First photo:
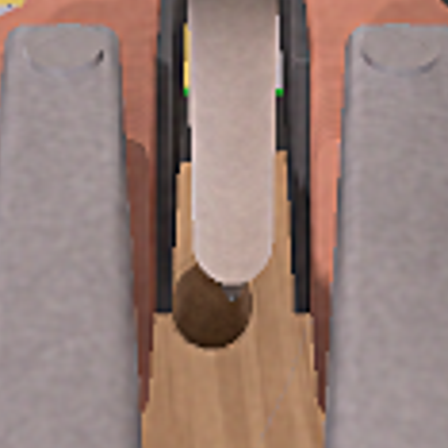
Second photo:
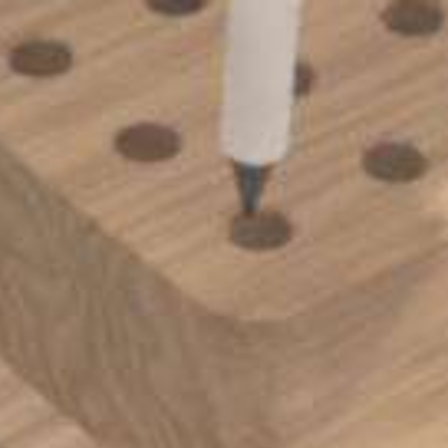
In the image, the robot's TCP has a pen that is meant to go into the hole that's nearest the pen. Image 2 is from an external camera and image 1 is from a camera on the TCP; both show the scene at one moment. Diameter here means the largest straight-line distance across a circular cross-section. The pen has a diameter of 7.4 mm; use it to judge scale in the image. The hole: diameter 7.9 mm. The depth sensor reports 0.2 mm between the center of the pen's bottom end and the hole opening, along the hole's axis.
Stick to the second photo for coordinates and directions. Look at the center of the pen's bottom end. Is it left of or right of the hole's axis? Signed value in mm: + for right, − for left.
-1

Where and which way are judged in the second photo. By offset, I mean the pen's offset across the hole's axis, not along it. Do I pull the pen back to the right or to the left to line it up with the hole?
right

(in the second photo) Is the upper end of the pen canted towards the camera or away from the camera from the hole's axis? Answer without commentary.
away

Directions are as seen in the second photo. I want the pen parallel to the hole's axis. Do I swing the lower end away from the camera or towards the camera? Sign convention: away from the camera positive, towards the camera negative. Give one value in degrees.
2.1

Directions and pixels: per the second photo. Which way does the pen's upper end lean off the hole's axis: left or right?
right

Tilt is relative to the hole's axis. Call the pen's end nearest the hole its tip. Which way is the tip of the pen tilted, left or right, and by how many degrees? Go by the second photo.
Left, 3.2 degrees

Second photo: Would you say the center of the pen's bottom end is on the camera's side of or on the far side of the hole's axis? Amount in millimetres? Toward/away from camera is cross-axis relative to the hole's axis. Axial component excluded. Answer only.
far side, 2 mm

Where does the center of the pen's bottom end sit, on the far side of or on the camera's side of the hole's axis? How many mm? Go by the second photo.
far side, 2 mm
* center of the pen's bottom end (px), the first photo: [232, 297]
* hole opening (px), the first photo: [211, 300]
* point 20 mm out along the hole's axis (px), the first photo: [210, 160]
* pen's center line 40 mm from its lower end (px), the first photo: [232, 32]
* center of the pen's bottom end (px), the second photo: [248, 215]
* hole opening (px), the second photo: [258, 225]
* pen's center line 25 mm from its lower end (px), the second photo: [262, 25]
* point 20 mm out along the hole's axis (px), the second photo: [260, 79]
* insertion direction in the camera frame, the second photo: [-0.07, 0.66, 0.74]
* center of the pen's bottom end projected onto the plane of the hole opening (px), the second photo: [248, 216]
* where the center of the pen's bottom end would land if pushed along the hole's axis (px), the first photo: [232, 298]
